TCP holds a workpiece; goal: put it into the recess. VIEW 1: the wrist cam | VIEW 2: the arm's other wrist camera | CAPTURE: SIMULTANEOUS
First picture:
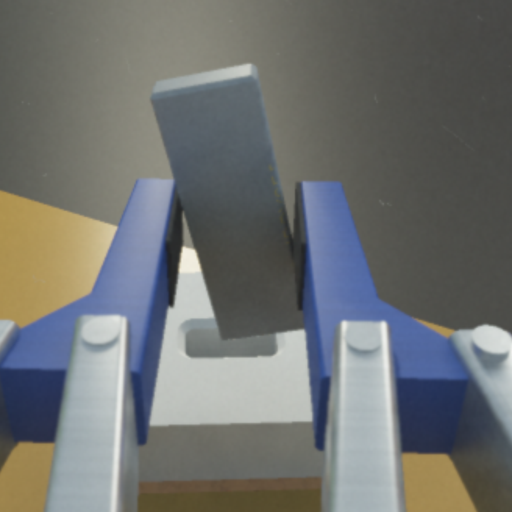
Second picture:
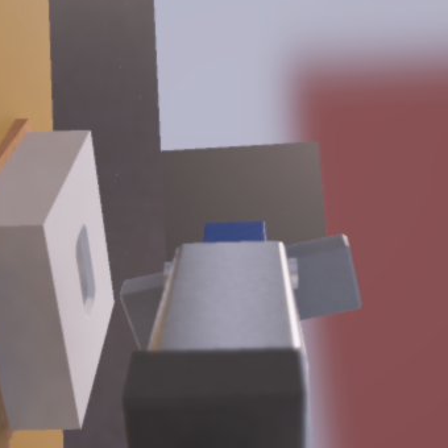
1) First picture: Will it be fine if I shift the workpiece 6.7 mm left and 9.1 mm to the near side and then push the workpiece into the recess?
Not yet. That move goes the wrong way. Swing the workpiece's rear end 12° right, pivoting on its tip. Twist it 4° counterclockwise, as seen from its rear end. Move the workpiece 6.7 mm left and 9.1 mm to the far side. Then guide it straight in.
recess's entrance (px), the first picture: x=231, y=336
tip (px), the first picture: x=264, y=326
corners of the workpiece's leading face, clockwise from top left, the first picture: x=226, y=323, x=303, y=313, x=305, y=329, x=225, y=340
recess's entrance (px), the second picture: x=86, y=271
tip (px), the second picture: x=130, y=317
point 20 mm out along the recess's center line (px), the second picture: x=169, y=269
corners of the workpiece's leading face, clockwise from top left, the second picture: x=122, y=284, x=141, y=337, x=139, y=350, x=119, y=295
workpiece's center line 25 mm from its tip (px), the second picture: x=236, y=295
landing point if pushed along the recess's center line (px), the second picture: x=80, y=318
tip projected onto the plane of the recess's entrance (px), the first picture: x=263, y=370

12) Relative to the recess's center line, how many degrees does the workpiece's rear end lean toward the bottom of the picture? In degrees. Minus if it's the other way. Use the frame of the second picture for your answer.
-10
